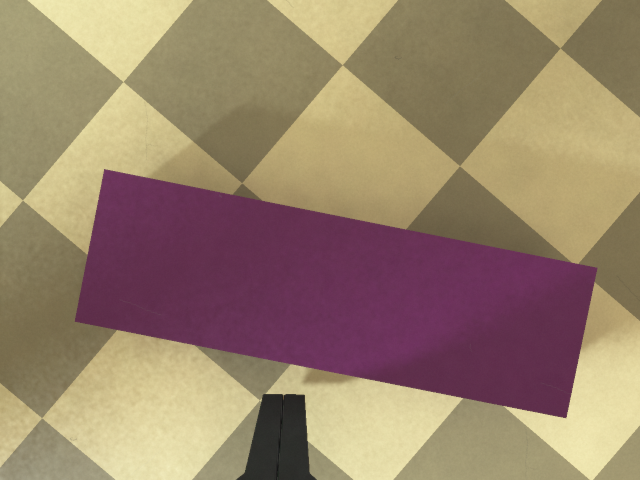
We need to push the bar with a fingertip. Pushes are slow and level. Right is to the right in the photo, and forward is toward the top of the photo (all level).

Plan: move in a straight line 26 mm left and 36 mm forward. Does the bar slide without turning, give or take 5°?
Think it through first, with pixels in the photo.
The push goes from [284, 405] to [201, 290].
In the photo, it goes mostly up.
The center of mass is at [335, 288].
The push's line passes left of the center of mass.
Pushing up, left of the center of mass, turns it clockwise.
Answer: No.

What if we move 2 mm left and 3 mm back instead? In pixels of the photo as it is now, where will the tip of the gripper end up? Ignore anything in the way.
[277, 415]

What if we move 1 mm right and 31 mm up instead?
[280, 457]

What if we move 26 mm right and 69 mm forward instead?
[366, 185]
